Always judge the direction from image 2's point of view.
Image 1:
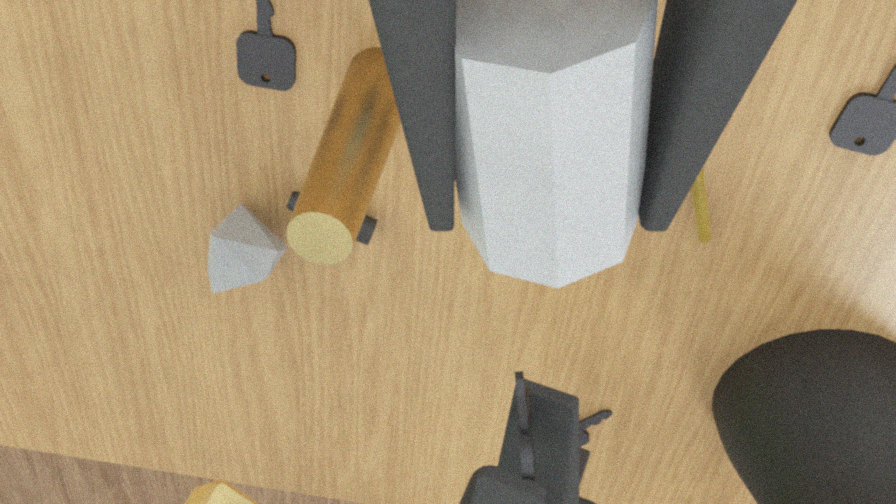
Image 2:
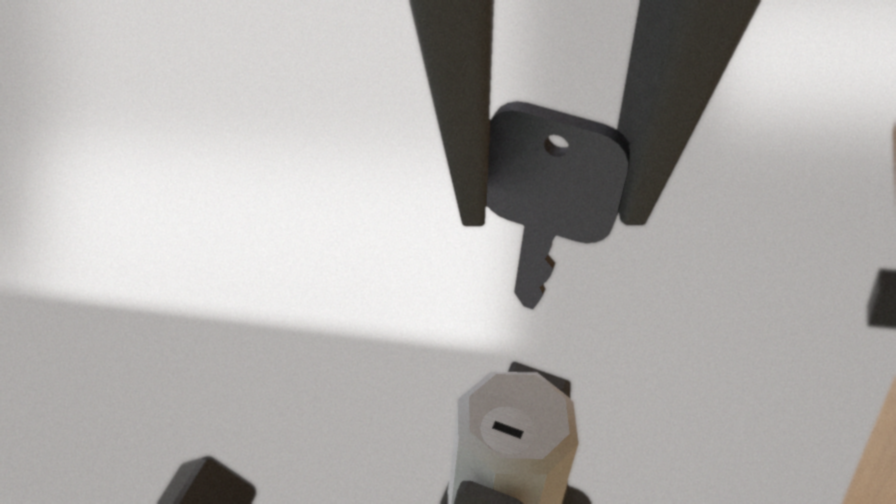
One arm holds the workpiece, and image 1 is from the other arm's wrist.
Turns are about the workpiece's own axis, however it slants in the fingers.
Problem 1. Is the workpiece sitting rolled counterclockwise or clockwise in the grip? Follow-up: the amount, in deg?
22 degrees clockwise
